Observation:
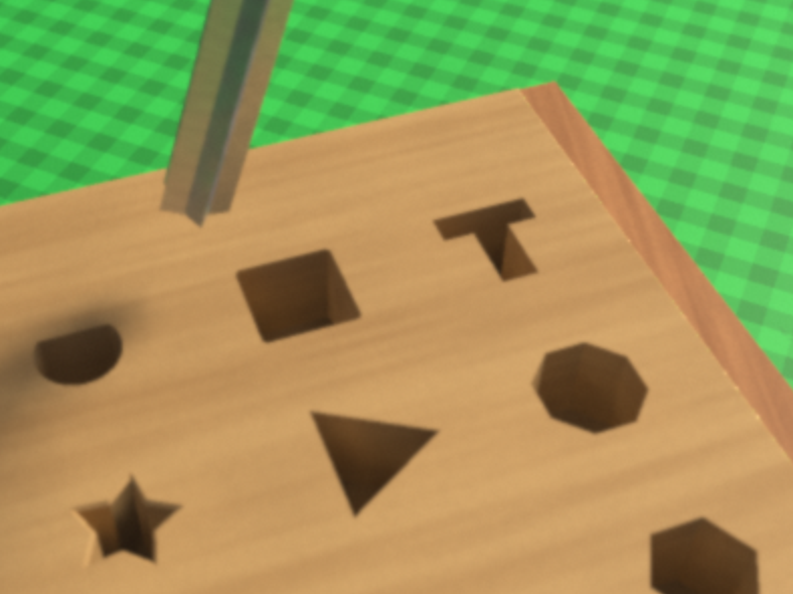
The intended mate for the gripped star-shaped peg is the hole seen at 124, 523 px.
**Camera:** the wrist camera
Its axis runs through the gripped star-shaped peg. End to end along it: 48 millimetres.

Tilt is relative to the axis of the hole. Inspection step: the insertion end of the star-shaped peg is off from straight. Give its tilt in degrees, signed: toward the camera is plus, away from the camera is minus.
3°

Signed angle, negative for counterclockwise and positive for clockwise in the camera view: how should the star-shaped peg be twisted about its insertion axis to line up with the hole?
-19°

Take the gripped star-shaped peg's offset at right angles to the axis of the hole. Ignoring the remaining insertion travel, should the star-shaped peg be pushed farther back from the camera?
No.

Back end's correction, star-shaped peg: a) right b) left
b

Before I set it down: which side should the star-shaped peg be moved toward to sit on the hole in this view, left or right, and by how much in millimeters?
Left, 13 millimeters

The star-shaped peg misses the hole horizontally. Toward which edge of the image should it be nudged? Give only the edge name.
left

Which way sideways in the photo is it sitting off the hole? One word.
right
